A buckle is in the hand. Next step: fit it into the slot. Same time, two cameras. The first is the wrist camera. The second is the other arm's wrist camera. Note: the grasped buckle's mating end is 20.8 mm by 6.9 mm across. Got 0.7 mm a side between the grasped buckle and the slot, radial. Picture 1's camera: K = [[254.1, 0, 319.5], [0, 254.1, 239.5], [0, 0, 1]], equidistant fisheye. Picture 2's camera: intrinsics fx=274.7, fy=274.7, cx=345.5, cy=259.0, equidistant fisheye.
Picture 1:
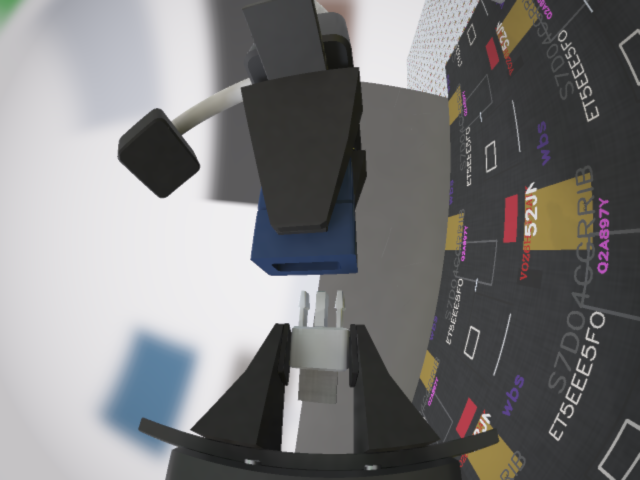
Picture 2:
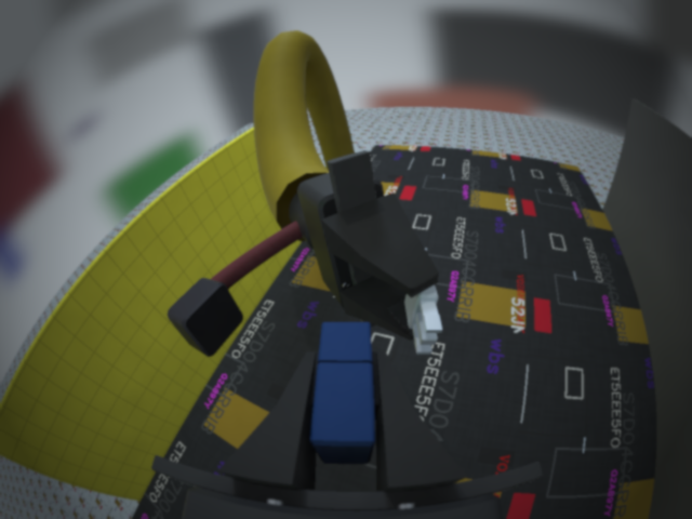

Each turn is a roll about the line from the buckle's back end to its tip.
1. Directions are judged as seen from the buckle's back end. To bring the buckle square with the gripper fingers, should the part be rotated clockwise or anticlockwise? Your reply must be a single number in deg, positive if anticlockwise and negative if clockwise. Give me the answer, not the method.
-12
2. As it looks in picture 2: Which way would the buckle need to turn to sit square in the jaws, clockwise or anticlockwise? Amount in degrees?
anticlockwise, 12°
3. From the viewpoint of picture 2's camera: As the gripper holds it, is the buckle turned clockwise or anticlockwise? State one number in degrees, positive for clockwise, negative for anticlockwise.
12
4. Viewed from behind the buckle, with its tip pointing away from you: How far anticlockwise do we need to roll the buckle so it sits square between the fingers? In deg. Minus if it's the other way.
-12
